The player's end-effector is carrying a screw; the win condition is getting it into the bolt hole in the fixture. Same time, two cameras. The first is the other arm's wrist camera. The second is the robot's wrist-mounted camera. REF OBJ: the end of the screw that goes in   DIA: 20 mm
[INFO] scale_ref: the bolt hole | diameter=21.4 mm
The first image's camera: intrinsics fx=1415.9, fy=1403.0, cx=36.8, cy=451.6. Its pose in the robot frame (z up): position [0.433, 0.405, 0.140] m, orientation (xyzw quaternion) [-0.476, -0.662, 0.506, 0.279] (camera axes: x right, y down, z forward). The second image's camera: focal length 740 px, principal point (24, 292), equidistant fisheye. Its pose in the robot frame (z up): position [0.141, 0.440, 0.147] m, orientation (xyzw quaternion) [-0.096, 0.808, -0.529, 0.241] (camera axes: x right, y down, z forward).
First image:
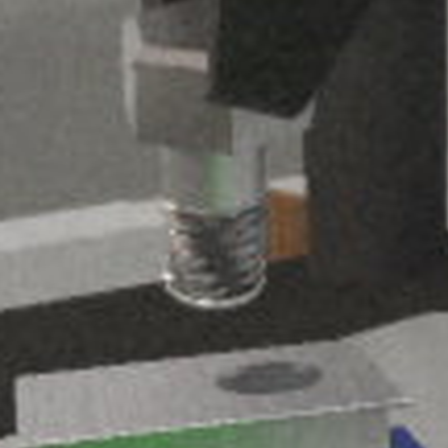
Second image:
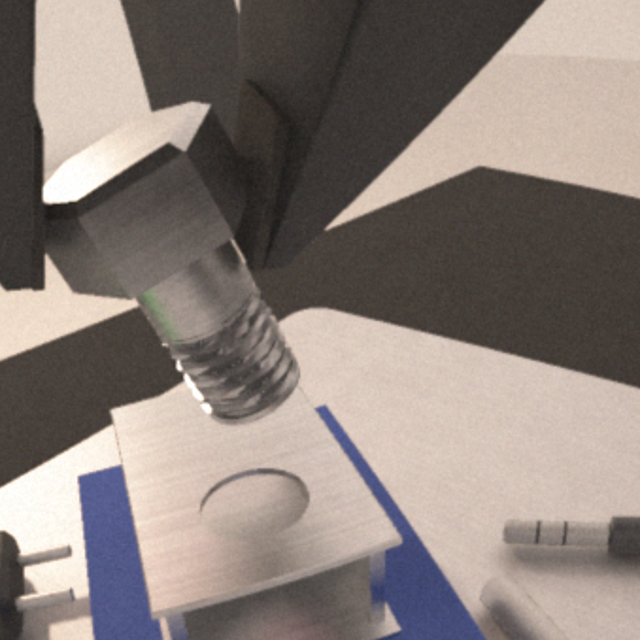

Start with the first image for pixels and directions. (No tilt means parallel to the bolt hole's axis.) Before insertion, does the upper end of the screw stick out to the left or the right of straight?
right

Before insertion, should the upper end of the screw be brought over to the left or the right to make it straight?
left

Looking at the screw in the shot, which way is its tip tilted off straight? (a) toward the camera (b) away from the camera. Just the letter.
b

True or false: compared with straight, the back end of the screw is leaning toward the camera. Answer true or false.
true

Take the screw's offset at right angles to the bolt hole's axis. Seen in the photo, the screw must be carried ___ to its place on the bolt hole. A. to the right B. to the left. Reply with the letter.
A

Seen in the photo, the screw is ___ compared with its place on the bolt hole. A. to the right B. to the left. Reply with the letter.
B

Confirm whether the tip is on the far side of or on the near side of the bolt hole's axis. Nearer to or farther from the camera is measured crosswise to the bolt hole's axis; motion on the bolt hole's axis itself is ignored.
far side

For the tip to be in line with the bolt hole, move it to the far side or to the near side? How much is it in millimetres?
near side, 3.8 mm
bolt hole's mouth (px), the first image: (268, 377)
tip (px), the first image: (214, 284)
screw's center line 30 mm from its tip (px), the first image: (215, 143)
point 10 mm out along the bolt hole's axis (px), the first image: (265, 329)
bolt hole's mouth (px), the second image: (254, 502)
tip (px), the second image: (254, 390)
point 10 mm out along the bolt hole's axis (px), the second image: (247, 460)
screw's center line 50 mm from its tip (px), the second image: (119, 166)
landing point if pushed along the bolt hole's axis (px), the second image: (267, 470)
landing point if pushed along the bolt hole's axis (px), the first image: (221, 375)

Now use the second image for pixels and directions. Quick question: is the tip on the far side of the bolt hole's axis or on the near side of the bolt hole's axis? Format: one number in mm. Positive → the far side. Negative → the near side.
9.3
